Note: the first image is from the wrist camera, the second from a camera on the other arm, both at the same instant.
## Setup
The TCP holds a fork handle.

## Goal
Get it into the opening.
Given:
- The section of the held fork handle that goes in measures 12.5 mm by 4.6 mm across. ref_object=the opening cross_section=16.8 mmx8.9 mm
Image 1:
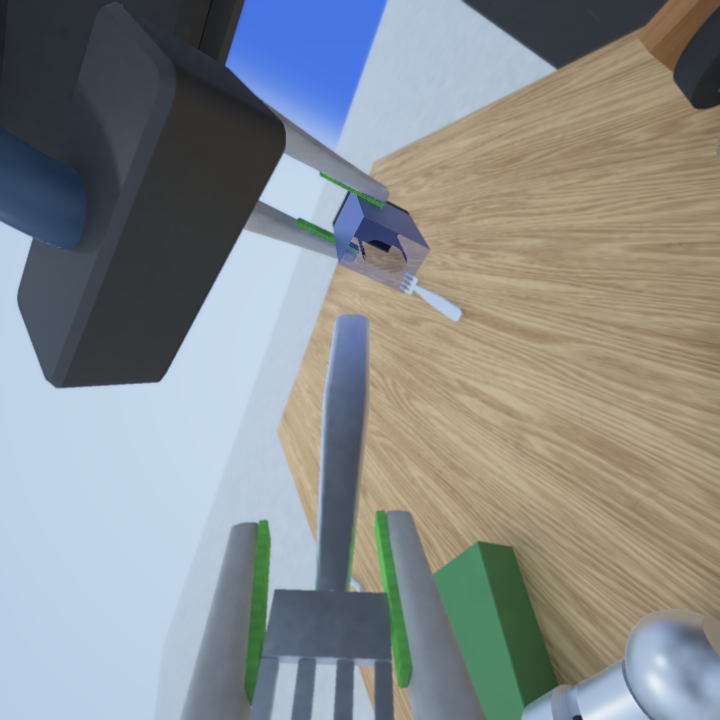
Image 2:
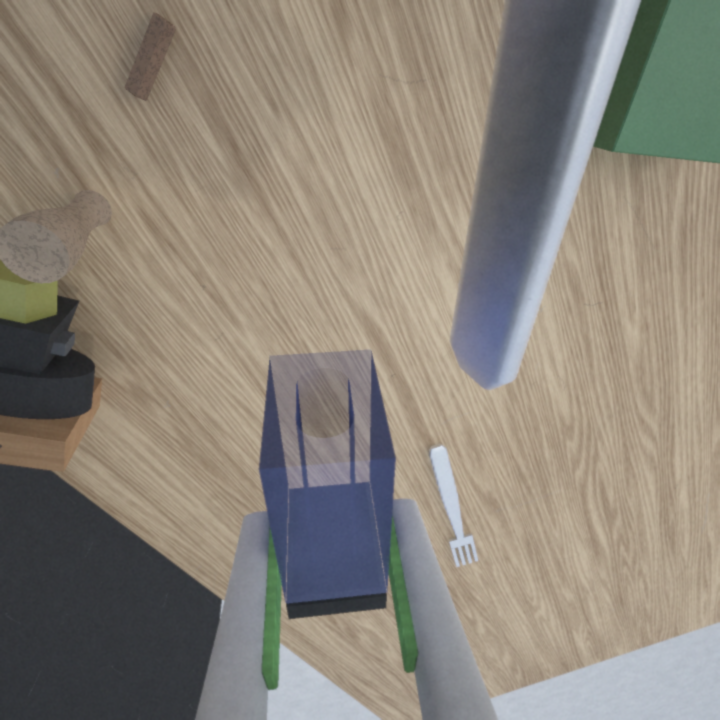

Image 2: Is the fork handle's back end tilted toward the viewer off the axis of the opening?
Yes

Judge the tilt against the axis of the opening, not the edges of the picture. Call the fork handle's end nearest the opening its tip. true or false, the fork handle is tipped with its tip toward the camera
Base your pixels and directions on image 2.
false
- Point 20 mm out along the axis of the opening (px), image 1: (394, 283)
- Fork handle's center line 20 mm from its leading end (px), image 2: (503, 266)
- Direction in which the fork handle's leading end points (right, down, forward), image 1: [0.02, -0.50, 0.86]
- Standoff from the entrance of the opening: 3.1 mm
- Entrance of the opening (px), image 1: (384, 257)

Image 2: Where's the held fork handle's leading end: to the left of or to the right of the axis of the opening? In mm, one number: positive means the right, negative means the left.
24.0
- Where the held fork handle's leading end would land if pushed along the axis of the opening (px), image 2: (474, 388)
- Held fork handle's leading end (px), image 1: (353, 317)
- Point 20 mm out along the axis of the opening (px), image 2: (316, 284)

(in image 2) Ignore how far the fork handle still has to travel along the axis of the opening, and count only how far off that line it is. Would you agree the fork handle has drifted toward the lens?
No

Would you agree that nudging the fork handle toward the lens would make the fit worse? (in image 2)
No

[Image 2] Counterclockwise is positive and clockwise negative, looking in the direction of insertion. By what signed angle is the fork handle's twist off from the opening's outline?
+26.0°

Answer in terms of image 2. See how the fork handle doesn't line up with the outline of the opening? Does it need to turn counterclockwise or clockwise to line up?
clockwise
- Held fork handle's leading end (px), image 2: (477, 374)
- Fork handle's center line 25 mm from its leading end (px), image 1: (350, 350)
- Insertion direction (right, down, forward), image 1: [-0.10, -0.59, 0.80]
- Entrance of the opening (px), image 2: (324, 399)
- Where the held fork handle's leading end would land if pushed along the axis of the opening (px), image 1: (352, 313)
